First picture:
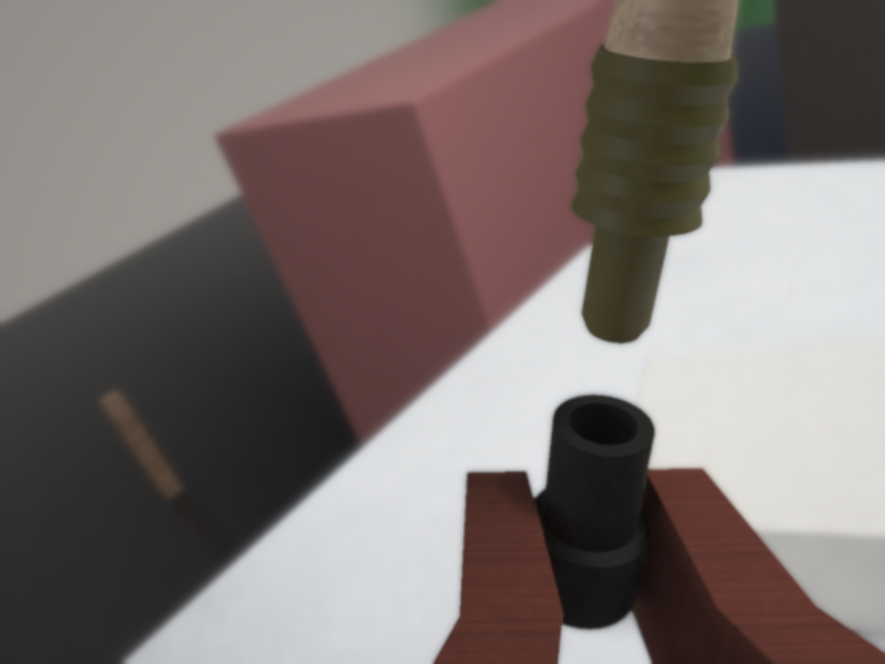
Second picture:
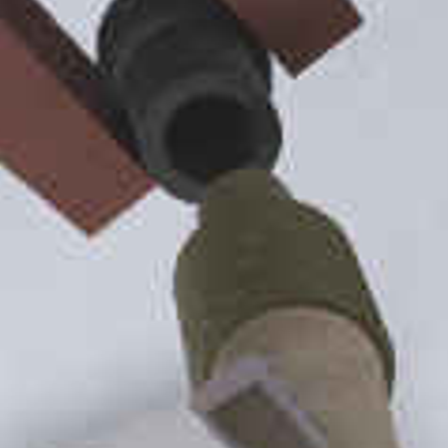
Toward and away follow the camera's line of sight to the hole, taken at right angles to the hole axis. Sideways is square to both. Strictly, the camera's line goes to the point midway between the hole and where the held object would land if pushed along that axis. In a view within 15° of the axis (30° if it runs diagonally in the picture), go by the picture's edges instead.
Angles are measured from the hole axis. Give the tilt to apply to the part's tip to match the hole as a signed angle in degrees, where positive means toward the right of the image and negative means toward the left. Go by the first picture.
+2°
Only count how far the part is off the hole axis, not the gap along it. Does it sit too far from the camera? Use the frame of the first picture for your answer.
Yes.
